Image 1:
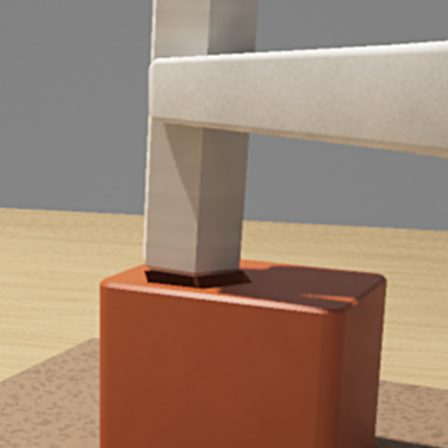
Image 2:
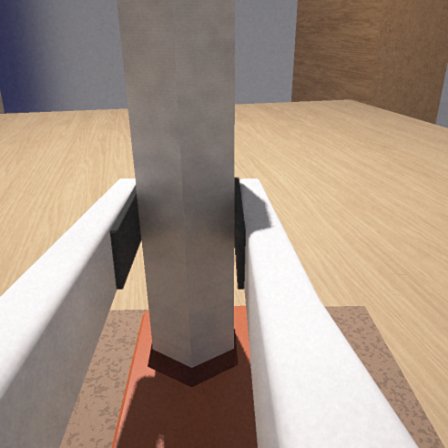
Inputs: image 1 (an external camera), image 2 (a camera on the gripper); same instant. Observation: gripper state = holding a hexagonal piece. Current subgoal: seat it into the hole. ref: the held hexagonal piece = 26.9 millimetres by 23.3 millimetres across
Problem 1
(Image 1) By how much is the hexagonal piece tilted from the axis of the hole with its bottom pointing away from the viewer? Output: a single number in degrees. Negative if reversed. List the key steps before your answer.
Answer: If it were straight, the hexagonal piece would be seen about 79° from end-on
It's seen about 77° from end-on
Its upper end leans 79 - 77 = 2° toward the viewer, so its bottom points away from the viewer
So: +2
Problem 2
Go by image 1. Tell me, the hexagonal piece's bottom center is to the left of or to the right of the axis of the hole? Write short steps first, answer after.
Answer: Bottom at (190, 265), hole at (196, 276)
Gap along the axis ≈ 2.7 mm
Pushed straight in, it lands at (189, 275)
Its miss has a component of 6.8 px to the left
Scale that way ≈ 3.98 px/mm
Offset = 6.8 / 3.98 = 1.7 mm
So: left
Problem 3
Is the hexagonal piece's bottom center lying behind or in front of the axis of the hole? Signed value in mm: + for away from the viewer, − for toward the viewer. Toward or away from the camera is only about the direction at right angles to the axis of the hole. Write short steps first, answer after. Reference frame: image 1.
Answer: Image 1: bottom at (190, 265), hole at (196, 276)
Image 2: bottom at (194, 334), hole at (193, 346)
Let g be the gap along the axis, d the offset away from image 1's camera, and s the offset to the right in image 1
s ≈ -1.7 mm
In image 1 it looks 2.9 mm out along the axis: 0.98 g + 0.21 d = 2.9
In image 2 it looks 0.4 mm across the axis (right is positive): 0.94 d + 0.35 s = 0.4
Solving: g = 2.7 mm, d = 1.1 mm
So: +1.1
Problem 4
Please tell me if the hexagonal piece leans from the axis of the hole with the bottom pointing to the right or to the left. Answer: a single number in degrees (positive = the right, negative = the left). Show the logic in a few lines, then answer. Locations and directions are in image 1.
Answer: Bottom at (190, 265)
50 mm back along its center line: (201, 59)
If it were straight, that would be at (195, 59)
The difference has a component of 6.4 px to the right
At about 4.21 px/mm, that's 6.4 / 4.21 = 1.5 mm
Its upper end leans asin(1.5 / 50) = 2° that way, so its bottom points to the left
So: -2
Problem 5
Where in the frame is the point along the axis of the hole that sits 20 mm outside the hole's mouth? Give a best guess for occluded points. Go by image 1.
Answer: (198, 197)
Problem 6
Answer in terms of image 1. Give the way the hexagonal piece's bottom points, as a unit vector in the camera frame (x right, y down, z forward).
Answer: [-0.04, 0.96, 0.29]
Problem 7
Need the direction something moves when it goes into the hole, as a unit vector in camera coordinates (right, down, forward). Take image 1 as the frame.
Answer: [-0.01, 0.96, 0.26]
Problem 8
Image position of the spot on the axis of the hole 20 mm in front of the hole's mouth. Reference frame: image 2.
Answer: (192, 291)
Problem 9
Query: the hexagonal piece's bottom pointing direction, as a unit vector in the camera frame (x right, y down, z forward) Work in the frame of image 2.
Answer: [0.01, 0.92, 0.40]
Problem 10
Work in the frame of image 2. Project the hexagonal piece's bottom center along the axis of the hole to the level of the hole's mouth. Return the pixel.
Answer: (195, 341)
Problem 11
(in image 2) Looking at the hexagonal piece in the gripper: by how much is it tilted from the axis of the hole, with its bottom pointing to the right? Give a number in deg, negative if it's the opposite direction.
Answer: +1
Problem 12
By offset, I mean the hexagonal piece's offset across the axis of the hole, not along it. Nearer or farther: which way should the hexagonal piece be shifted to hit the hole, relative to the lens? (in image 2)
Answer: Nearer
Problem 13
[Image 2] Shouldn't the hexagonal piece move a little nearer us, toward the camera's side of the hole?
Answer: Yes
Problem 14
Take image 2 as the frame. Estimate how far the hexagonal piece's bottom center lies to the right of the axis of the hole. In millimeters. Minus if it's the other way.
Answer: +0.4
